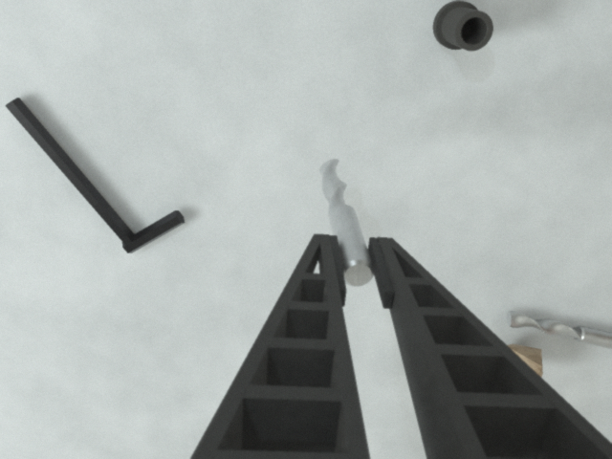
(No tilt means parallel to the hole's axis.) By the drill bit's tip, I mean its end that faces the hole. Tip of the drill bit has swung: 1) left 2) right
1
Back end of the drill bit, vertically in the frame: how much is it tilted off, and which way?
3.3°, down
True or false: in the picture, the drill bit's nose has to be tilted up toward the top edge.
False
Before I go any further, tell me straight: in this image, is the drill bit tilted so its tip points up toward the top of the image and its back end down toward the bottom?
Yes
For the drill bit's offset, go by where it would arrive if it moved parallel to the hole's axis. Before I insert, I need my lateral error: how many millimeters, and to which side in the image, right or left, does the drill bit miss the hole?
49.5 mm, left
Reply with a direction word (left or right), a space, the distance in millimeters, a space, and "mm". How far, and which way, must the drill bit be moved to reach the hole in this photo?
right 49.5 mm
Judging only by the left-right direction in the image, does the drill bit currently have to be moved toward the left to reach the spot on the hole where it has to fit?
No
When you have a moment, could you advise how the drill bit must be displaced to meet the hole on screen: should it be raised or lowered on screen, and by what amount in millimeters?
Raised, 45.1 mm
